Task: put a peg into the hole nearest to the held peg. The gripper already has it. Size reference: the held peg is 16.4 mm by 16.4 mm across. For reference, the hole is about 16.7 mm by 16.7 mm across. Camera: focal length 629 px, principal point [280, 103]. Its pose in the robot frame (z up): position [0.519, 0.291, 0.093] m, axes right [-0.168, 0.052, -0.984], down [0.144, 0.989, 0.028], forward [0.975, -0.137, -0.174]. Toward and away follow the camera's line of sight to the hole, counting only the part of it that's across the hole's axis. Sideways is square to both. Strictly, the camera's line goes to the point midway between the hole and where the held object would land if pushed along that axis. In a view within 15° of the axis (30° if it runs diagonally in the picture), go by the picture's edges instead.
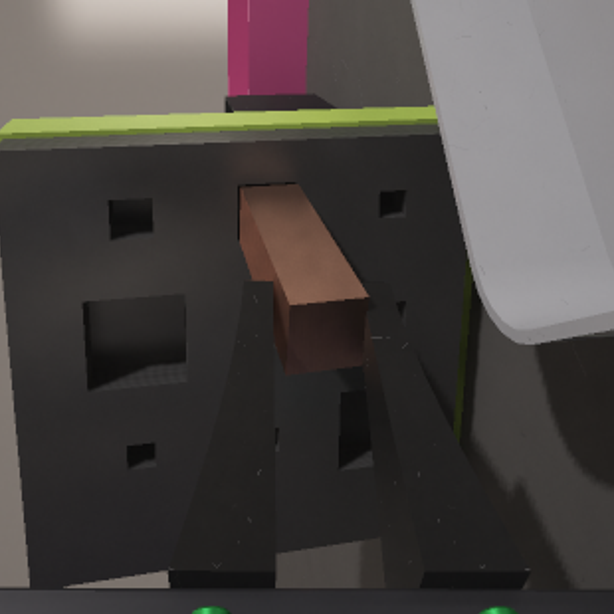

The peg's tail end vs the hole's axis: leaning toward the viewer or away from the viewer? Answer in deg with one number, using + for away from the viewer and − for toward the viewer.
+6
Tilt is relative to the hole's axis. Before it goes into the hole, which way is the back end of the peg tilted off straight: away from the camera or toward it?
The back end is tilted 6° away from the camera.
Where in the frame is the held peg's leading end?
[268, 212]
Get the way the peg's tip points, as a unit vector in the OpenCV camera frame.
[-0.23, -0.29, 0.93]
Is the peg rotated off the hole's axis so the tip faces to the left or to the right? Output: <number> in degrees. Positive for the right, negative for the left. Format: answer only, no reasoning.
-1
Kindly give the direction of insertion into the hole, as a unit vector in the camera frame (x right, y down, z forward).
[-0.18, -0.20, 0.96]
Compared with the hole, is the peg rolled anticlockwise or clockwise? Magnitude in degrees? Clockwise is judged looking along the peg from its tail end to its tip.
Clockwise, 1°
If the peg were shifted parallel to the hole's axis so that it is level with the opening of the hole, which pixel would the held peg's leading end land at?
[267, 208]
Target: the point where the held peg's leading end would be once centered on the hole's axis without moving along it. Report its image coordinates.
[268, 215]
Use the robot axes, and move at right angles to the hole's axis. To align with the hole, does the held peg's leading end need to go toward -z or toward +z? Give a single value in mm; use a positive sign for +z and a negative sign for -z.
+0.1
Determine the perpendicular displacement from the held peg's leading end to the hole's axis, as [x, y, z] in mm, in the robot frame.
[0.3, 0.7, 0.1]
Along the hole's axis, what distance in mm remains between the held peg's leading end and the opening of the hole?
2.7 mm
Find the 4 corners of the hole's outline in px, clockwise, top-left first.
[237, 185], [295, 182], [295, 237], [237, 240]
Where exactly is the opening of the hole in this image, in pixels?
[266, 211]
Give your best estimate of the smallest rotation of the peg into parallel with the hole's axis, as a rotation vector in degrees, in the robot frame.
[1, 3, 5]
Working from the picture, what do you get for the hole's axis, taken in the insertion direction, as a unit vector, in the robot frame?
[0.94, -0.34, 0.00]
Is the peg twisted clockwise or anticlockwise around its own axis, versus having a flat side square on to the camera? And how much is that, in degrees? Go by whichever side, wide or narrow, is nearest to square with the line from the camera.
Clockwise, 25°
